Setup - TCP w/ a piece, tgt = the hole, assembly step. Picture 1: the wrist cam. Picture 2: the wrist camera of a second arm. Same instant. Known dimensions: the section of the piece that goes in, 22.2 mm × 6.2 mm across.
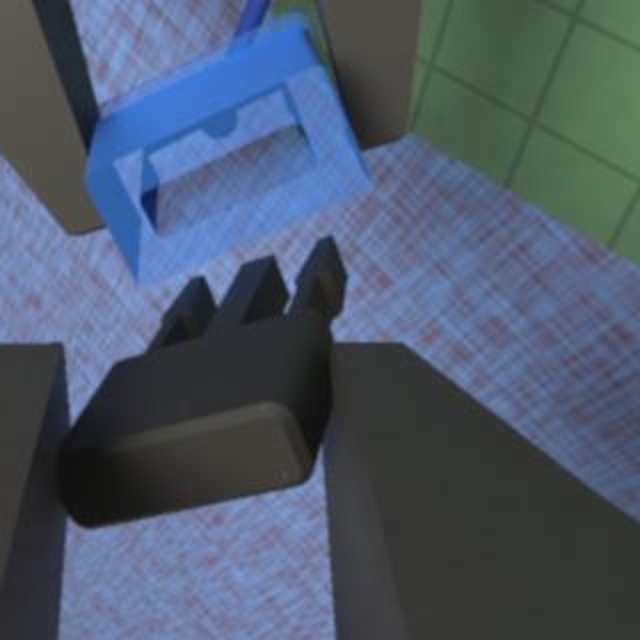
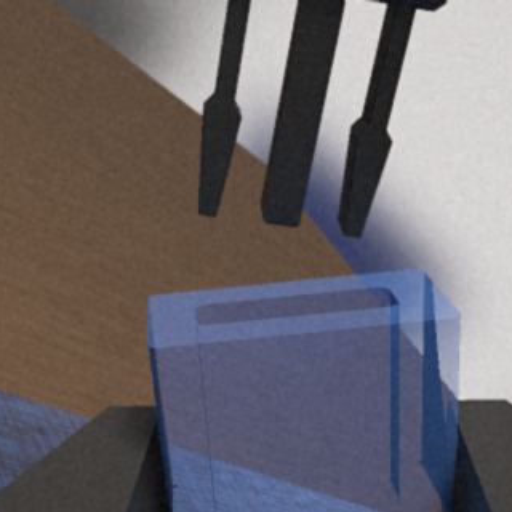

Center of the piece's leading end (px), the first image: (267, 278)
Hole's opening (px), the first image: (227, 182)
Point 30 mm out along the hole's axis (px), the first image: (238, 267)
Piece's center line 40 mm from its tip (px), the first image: (194, 428)
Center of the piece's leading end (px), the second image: (278, 218)
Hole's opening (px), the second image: (295, 305)
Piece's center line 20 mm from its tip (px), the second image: (311, 47)
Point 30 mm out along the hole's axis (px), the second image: (280, 24)
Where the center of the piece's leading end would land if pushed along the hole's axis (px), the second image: (281, 275)
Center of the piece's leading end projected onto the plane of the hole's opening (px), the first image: (263, 257)
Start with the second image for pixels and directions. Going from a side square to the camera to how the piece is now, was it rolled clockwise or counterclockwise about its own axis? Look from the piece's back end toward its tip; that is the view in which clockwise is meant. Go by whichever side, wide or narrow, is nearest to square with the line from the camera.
Counterclockwise
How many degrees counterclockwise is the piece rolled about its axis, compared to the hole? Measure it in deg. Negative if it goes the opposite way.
-2
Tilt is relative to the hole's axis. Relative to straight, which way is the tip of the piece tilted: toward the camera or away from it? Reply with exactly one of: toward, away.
away
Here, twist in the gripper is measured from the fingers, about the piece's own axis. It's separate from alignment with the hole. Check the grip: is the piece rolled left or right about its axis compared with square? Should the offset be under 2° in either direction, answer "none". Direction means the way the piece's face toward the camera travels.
Right
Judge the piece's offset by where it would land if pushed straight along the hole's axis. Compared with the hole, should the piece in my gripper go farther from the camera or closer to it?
It should go closer to the camera.
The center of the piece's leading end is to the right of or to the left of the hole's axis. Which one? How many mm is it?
Left, 1.4 mm
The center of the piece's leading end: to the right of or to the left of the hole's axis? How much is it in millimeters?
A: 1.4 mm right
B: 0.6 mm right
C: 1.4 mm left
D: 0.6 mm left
C
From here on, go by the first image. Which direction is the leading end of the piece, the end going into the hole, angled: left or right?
right
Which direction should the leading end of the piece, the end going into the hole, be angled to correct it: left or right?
left
